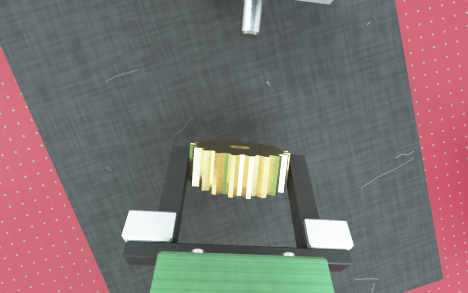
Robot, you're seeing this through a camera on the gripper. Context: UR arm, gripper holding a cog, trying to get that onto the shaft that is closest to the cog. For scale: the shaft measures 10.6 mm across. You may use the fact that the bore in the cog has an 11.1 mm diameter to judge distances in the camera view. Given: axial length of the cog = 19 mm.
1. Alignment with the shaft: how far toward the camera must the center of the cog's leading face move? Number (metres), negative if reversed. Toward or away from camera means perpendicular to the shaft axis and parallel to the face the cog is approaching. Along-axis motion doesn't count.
0.0000
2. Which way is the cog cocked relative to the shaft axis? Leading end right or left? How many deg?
0.1° right
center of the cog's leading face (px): [239, 147]
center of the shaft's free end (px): [249, 36]
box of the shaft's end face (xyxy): [241, 33, 257, 38]
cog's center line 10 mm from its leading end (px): [238, 165]
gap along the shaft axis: 0.0574 m
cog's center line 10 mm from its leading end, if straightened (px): [238, 165]
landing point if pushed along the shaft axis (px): [249, 36]
